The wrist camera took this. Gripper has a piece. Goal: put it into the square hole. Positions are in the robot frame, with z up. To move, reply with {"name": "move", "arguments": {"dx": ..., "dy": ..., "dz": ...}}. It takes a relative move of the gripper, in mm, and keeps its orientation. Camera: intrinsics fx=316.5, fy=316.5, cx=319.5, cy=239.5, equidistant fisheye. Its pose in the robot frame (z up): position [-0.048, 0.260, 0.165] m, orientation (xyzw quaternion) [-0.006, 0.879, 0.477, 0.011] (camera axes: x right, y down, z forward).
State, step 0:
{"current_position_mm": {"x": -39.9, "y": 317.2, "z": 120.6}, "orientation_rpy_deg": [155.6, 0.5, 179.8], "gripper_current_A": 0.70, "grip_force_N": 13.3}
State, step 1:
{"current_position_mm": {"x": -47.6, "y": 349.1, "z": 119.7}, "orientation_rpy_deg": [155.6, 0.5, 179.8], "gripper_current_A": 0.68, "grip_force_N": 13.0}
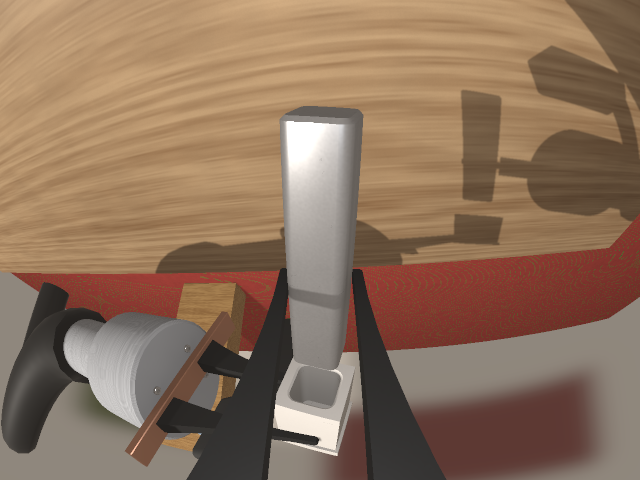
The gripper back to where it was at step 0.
{"name": "move", "arguments": {"dx": 7.7, "dy": -31.9, "dz": 0.9}}
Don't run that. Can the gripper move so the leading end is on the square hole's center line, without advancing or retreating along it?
{"name": "move", "arguments": {"dx": 1.5, "dy": -2.4, "dz": 5.3}}
